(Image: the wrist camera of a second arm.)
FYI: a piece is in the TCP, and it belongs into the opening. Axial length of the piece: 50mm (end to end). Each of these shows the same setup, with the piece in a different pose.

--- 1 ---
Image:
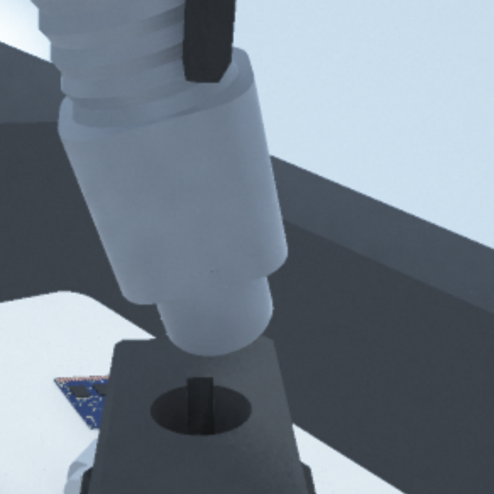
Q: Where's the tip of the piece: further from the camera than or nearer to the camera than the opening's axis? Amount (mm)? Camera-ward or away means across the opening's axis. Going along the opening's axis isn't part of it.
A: 3 mm nearer
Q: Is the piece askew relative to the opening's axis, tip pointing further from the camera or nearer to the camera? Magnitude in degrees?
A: 17.3 degrees further
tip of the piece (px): (219, 319)

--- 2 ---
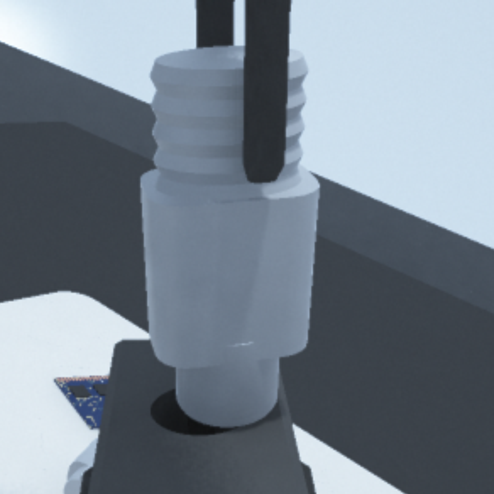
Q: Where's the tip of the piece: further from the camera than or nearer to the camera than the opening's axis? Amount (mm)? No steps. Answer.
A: 0 mm
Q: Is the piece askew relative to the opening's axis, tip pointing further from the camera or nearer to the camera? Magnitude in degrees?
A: 5.7 degrees further
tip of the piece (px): (226, 398)

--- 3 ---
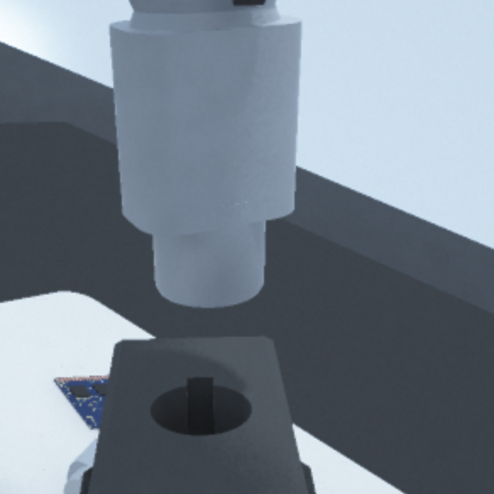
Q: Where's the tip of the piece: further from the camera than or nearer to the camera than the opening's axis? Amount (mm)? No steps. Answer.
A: 1 mm further
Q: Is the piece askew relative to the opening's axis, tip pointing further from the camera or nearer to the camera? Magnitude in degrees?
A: 2.7 degrees further
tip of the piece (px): (209, 285)

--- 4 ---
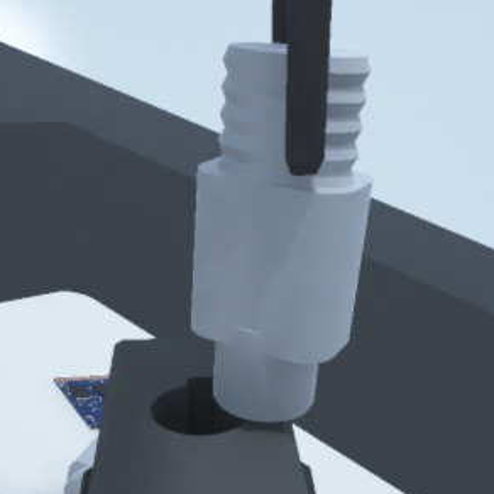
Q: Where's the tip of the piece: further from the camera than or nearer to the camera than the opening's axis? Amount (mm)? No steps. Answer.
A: 1 mm further
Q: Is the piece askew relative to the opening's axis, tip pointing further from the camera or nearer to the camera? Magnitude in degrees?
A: 0.3 degrees nearer
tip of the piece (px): (262, 397)

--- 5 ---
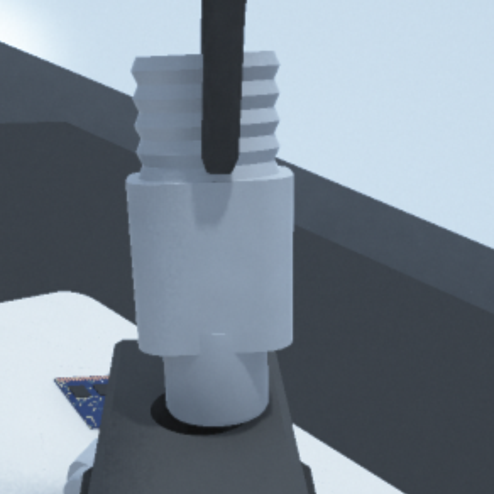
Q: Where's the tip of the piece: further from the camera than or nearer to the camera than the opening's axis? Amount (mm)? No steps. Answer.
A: 1 mm nearer
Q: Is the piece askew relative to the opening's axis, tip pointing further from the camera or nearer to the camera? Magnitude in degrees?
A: 6.0 degrees nearer
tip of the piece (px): (217, 405)

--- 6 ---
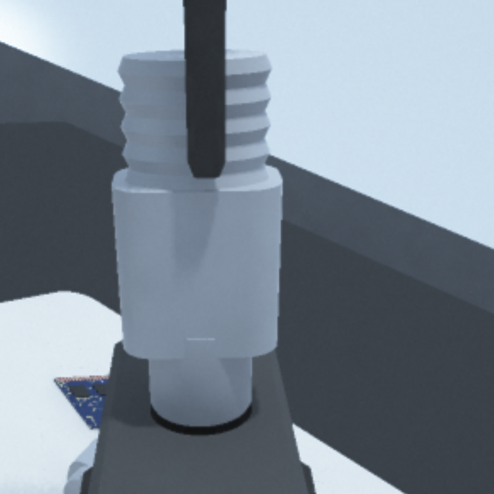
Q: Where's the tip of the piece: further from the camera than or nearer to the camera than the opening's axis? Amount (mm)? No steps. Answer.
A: 0 mm
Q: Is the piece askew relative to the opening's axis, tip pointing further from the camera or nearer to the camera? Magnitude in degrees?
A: 0.0 degrees
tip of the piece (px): (201, 401)

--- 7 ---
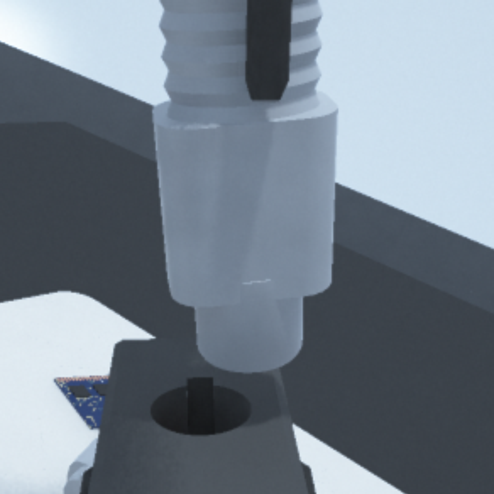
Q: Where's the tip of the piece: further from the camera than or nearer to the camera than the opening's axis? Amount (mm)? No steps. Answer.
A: 0 mm
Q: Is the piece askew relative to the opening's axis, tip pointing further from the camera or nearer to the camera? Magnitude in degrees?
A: 5.2 degrees further
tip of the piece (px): (249, 345)

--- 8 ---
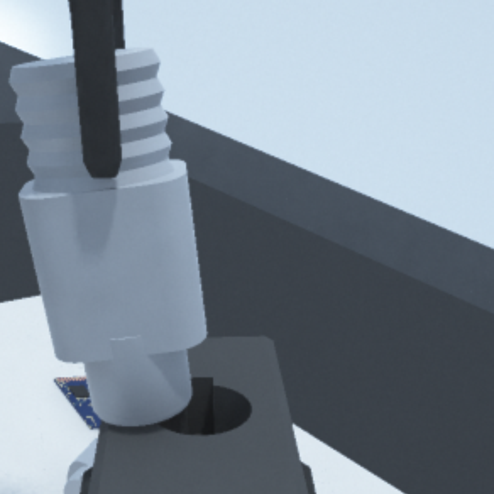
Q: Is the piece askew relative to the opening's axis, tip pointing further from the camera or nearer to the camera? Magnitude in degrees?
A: 1.5 degrees nearer
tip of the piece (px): (143, 401)
